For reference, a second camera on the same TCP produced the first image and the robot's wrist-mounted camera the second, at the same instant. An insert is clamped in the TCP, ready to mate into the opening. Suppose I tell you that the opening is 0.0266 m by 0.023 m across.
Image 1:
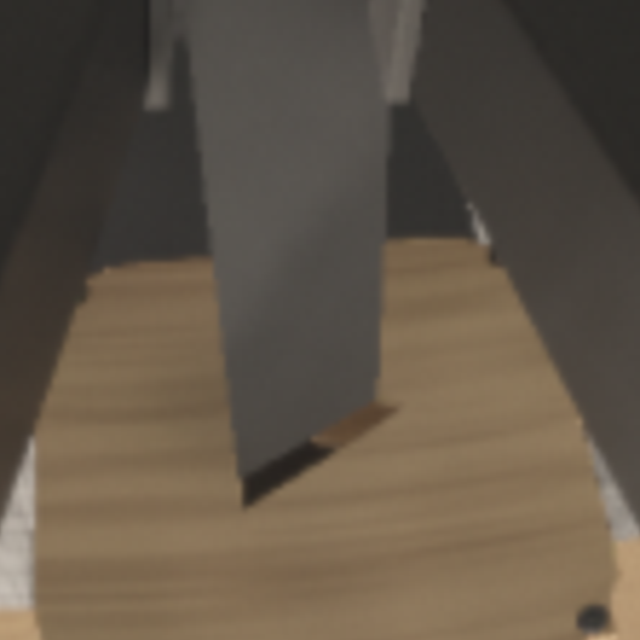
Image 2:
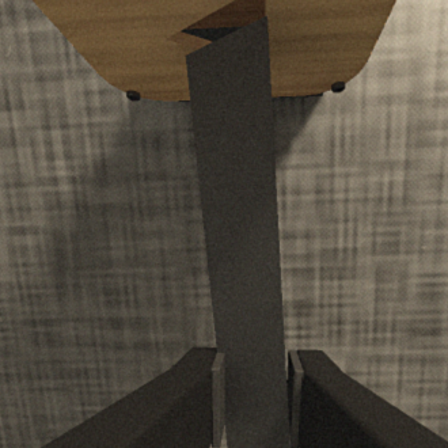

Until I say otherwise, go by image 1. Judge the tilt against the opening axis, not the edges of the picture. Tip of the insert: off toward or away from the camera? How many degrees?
Toward, 3°

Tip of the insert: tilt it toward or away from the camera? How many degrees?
Away, 3°

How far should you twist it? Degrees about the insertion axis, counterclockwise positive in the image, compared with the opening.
+2

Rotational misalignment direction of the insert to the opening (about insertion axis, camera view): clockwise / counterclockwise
clockwise

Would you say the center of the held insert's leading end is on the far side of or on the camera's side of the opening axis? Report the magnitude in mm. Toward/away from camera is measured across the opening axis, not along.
Far side, 0.2 mm

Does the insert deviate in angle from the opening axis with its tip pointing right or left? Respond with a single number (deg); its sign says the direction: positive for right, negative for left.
4

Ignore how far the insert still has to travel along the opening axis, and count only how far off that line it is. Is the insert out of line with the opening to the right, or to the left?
left

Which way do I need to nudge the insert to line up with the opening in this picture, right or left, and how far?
Right, 1.5 mm
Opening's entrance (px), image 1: (293, 417)
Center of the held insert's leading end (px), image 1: (282, 406)
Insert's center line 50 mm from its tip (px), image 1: (268, 170)
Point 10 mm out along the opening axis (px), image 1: (296, 383)
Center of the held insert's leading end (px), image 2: (239, 50)
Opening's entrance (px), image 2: (232, 35)
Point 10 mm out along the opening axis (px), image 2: (233, 85)
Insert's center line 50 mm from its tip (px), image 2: (254, 269)
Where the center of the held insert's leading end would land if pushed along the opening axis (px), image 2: (238, 37)
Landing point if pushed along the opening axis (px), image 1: (281, 415)

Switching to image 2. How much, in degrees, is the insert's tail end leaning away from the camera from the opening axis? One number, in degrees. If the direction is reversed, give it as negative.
3
